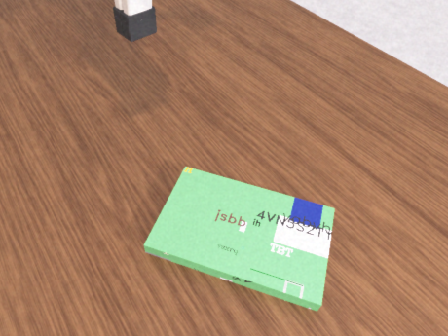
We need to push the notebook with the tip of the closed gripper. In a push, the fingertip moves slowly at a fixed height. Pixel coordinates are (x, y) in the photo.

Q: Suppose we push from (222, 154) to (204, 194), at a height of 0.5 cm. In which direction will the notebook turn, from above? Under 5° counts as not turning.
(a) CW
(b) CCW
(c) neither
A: b
